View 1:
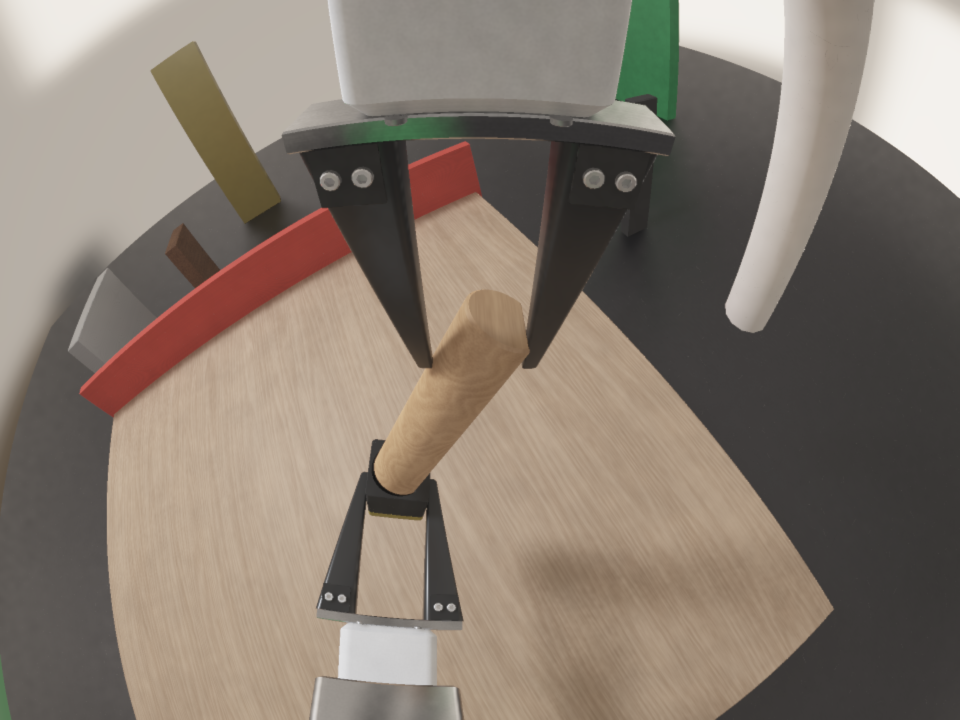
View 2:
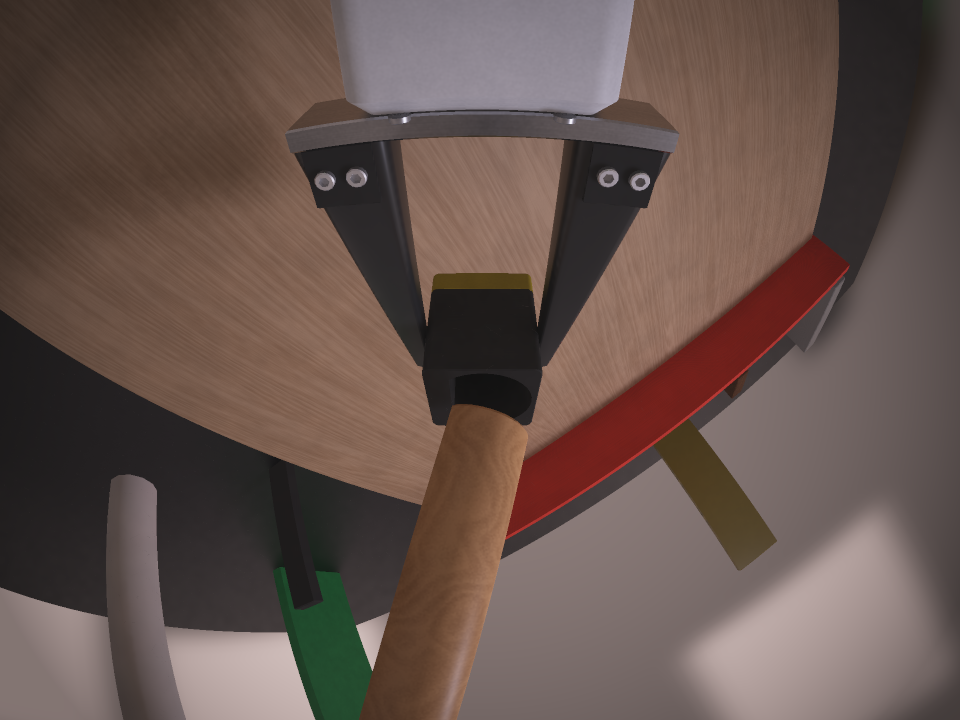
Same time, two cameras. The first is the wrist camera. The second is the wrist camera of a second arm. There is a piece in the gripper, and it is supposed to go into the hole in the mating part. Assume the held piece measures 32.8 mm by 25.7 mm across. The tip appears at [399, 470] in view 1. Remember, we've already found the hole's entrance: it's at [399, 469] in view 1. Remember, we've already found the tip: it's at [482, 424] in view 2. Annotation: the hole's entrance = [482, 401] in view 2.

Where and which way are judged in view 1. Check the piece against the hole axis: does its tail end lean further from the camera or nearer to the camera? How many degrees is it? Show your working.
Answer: Tip at [399, 470]
50 mm back along its center line: [426, 431]
If it were straight, that would be at [403, 434]
The difference has a component of 6.8 px further from the camera
At about 1.71 px/mm, that's 6.8 / 1.71 = 4.0 mm
Its tail end leans asin(4.0 / 50) = 5° that way, so its tip points nearer to the camera
=> further, 5°
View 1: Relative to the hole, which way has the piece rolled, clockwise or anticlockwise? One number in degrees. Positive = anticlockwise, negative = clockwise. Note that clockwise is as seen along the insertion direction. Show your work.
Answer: Across its tip, its midline runs from [381, 466] to [417, 474]
Matched to the hole, that would run from [381, 466] to [417, 474]
So it's rolled about 0°
=> 0
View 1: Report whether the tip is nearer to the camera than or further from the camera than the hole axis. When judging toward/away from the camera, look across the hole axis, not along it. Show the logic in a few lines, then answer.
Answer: View 1: tip at [399, 470], hole at [399, 469]
View 2: tip at [482, 424], hole at [482, 401]
Let g be the gap along the axis, d the offset away from view 1's camera, and s the offset to the right in view 1
s ≈ 0.0 mm
In view 1 it looks -0.7 mm out along the axis: 0.37 g + 0.93 d = -0.7
In view 2 it looks 8.1 mm out along the axis: 0.86 g + 0.51 d = 8.1
Solving: g = 12.9 mm, d = -5.9 mm
=> nearer
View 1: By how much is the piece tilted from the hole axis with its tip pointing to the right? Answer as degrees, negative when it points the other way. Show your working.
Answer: Tip at [399, 470]
50 mm back along its center line: [426, 431]
If it were straight, that would be at [403, 434]
The difference has a component of 23.1 px to the right
At about 1.94 px/mm, that's 23.1 / 1.94 = 11.9 mm
Its tail end leans asin(11.9 / 50) = 14° that way, so its tip points to the left
=> -14
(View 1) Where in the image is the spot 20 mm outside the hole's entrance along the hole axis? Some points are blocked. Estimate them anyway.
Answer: [400, 457]
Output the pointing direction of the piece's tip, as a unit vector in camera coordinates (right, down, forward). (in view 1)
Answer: [-0.44, 0.62, 0.65]
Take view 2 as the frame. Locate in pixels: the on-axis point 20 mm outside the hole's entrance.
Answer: [482, 450]
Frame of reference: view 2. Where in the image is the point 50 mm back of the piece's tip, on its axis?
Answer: [443, 567]
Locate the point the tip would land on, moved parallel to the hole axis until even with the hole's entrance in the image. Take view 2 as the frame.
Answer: [482, 393]
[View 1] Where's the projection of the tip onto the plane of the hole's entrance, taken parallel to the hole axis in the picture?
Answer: [398, 478]
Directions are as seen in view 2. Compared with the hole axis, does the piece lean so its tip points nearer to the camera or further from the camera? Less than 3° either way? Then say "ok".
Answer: nearer
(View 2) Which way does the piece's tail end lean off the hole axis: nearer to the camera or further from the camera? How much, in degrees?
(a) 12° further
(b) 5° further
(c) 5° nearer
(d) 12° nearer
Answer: b
